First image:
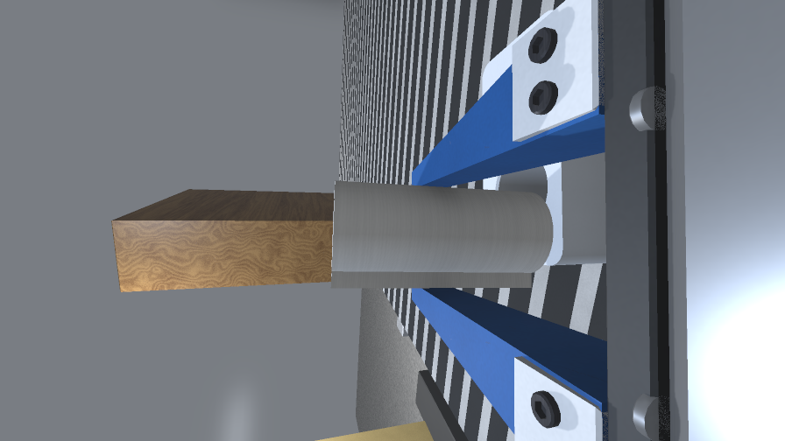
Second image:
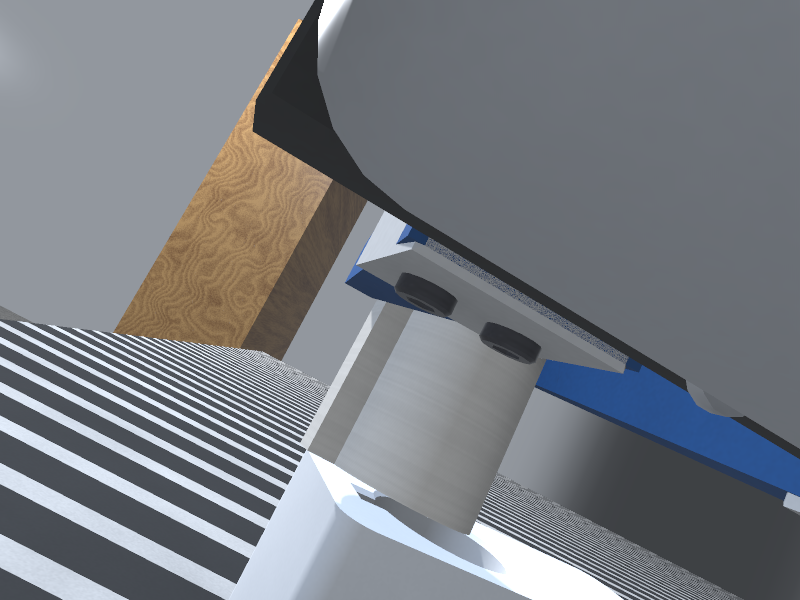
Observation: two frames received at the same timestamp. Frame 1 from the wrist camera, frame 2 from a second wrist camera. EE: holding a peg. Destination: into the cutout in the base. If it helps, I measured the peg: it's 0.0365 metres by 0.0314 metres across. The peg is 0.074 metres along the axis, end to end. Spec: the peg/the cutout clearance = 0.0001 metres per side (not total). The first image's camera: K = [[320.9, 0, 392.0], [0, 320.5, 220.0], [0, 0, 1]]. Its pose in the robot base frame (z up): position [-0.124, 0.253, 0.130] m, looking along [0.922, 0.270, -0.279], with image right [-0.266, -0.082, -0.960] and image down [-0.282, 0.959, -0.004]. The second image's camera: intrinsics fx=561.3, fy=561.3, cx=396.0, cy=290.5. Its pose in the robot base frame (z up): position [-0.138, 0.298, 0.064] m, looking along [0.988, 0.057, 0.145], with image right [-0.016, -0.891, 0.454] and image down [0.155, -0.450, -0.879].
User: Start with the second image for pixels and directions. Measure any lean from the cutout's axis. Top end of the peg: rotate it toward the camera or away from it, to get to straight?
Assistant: Toward

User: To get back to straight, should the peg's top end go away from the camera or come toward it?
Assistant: Toward

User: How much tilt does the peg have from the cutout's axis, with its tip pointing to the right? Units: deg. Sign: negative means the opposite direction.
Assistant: 1

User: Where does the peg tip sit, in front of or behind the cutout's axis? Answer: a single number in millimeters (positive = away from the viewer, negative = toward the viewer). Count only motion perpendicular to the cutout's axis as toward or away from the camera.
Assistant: -17.0

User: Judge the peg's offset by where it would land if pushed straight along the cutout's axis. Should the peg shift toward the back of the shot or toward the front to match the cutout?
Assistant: Toward the back

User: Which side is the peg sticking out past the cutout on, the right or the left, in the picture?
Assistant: left

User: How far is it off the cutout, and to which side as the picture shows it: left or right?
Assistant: 11.4 mm to the left

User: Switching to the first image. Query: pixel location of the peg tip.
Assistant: (526, 232)

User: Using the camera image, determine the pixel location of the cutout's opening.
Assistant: (518, 190)

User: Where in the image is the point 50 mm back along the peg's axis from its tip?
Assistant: (400, 228)

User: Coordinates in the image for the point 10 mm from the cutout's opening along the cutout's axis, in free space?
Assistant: (497, 189)

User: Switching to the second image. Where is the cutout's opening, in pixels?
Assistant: (441, 529)

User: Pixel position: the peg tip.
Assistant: (395, 493)

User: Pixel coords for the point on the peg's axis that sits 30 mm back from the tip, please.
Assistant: (461, 357)

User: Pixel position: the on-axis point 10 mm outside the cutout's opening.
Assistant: (461, 486)

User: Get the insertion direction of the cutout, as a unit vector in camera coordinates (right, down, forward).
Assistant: [-0.45, 0.88, -0.15]

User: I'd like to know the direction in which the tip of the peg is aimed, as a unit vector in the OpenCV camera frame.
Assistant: [-0.45, 0.86, -0.24]

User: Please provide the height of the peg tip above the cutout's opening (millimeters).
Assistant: 4.6 mm

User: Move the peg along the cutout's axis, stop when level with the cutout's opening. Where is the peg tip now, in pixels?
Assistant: (385, 515)

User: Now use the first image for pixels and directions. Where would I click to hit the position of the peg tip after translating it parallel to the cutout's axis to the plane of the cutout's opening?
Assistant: (535, 232)

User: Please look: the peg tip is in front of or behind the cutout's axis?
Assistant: In front

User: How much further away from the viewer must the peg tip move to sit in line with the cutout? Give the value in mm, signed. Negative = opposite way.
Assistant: 11.3

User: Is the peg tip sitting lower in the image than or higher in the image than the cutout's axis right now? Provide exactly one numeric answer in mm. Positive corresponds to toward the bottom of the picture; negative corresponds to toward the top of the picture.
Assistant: 17.1

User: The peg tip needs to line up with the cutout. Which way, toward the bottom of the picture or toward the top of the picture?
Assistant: Up
